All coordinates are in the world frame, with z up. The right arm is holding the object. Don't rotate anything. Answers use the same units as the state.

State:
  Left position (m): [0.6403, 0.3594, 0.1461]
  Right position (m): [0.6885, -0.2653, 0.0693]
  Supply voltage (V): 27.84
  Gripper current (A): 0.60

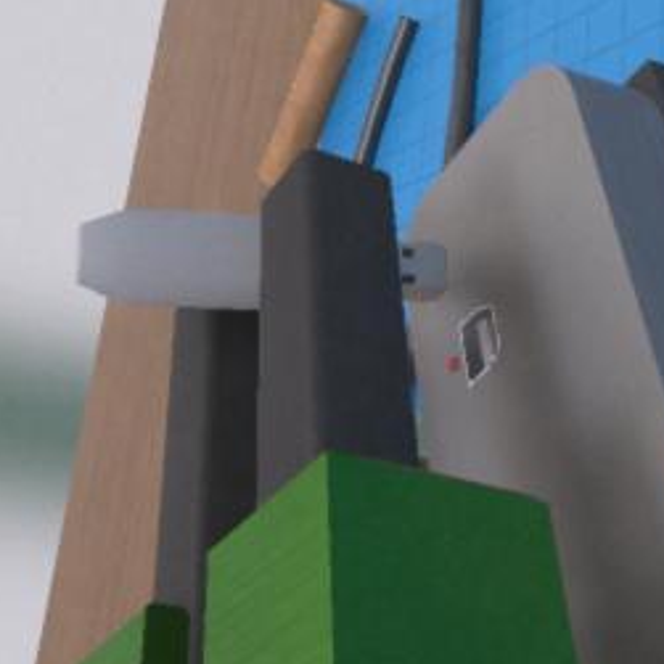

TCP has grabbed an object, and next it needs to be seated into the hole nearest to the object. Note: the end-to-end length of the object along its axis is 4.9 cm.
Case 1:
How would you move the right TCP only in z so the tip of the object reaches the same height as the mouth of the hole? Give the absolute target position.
[0.6885, -0.2653, 0.0645]
